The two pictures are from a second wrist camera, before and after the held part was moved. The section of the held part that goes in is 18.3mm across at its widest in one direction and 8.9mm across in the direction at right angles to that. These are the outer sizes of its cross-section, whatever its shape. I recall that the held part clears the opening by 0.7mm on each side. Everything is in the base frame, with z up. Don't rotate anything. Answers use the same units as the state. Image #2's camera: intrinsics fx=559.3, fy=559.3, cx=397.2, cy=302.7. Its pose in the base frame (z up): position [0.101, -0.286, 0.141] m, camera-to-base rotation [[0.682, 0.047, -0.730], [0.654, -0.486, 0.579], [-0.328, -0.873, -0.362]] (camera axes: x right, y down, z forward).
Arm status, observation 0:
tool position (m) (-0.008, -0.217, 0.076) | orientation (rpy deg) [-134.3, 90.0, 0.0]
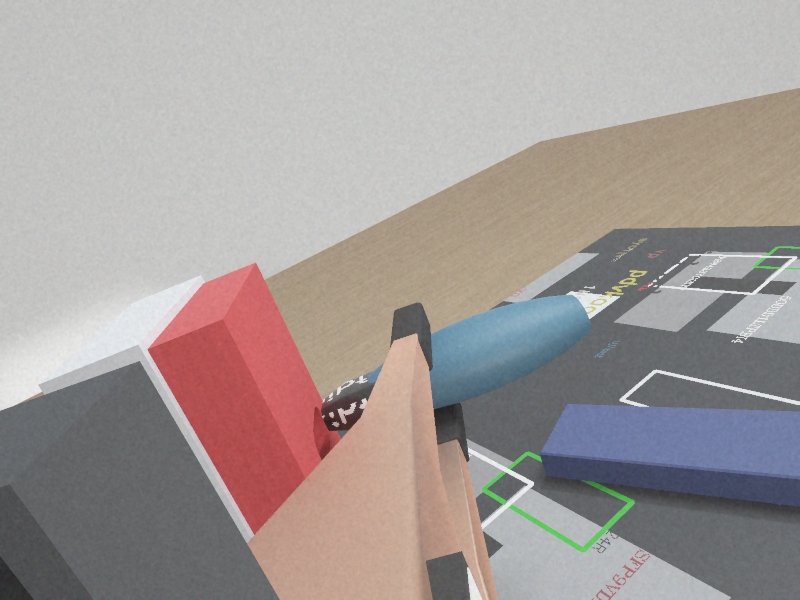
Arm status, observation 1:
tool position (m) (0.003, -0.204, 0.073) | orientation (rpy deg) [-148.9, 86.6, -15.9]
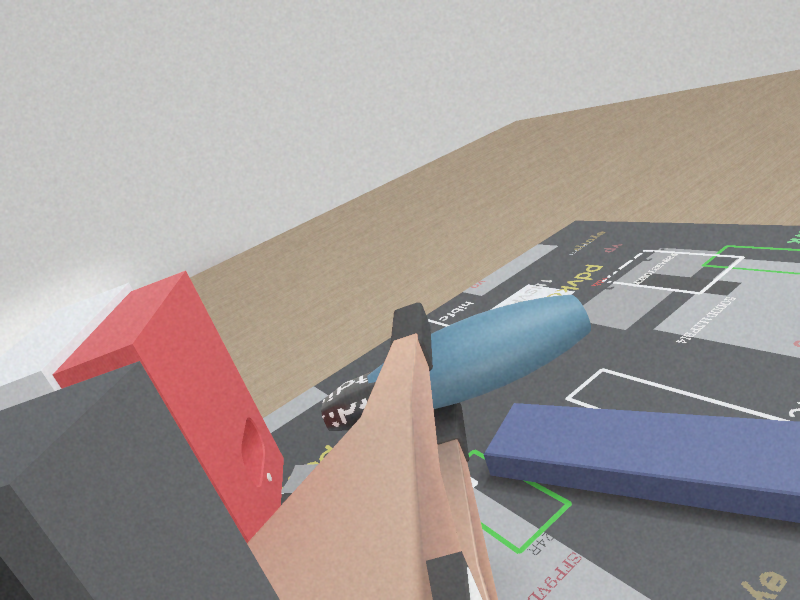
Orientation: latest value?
[-148.9, 86.6, -15.9]
